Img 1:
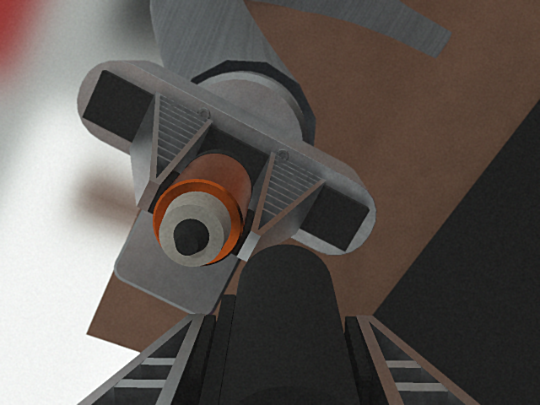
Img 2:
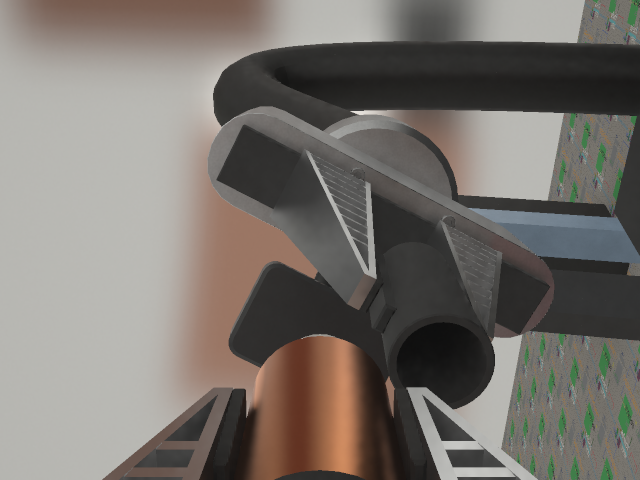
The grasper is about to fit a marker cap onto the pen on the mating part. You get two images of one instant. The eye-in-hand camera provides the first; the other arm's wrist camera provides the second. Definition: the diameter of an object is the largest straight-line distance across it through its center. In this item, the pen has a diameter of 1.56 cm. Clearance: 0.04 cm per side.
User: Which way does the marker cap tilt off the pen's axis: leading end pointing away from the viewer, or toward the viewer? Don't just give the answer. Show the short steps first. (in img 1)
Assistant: If it were straight, the marker cap would be seen about 23° from end-on
It's seen about 25° from end-on
Its rear end leans 25 - 23 = 2° away from the viewer, so its leading end points toward the viewer
Final answer: Toward
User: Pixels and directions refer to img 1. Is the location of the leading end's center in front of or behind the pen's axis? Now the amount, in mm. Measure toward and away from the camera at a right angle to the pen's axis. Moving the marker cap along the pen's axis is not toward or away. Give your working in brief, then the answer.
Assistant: Leading end at x=285, y=287, pen at x=186, y=245
Gap along the axis ≈ 0.9 mm
Pushed straight on, it lands at x=285, y=286
Its miss has a component of 19.5 px away from the viewer
Scale that way ≈ 4.53 px/mm
Offset = 19.5 / 4.53 = 4.3 mm
Final answer: Behind, 4.3 mm
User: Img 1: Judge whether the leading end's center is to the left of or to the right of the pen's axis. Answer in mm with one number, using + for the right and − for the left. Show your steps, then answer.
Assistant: Leading end at x=285, y=287, pen at x=186, y=245
Gap along the axis ≈ 0.9 mm
Pushed straight on, it lands at x=285, y=286
Its miss has a component of 105.0 px to the right
Scale that way ≈ 4.84 px/mm
Offset = 105.0 / 4.84 = 21.7 mm
Final answer: 21.7
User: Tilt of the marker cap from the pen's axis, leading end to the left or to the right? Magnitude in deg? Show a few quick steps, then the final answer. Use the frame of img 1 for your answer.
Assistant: Leading end at x=285, y=287
30 mm back along its center line: x=287, y=371
If it were straight, that would be at x=286, y=365
The difference has a component of 2.8 px to the right
At about 6.45 px/mm, that's 2.8 / 6.45 = 0.4 mm
Its rear end leans asin(0.4 / 30) = 1° that way, so its leading end points to the left
Final answer: Left, 1°
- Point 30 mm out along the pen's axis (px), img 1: x=153, y=308
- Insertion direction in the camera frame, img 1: [0.02, -0.25, 0.97]
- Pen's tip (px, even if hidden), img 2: x=319, y=358
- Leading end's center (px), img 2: x=441, y=364
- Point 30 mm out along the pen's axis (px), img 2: x=319, y=302
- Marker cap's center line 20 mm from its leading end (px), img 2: x=426, y=321
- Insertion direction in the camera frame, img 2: [0.00, 0.24, -0.97]
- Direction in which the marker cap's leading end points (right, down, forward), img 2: [-0.02, 0.26, -0.96]
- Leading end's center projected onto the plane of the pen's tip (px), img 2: x=442, y=366
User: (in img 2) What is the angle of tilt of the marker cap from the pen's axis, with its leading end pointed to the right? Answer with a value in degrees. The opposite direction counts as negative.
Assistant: -2
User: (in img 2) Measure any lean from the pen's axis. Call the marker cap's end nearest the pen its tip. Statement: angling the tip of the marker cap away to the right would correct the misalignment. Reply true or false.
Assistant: true
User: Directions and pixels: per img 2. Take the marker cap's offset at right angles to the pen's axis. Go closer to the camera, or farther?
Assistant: Closer.
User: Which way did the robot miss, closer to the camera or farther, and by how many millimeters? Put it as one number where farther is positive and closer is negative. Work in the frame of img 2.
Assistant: +6.3 mm
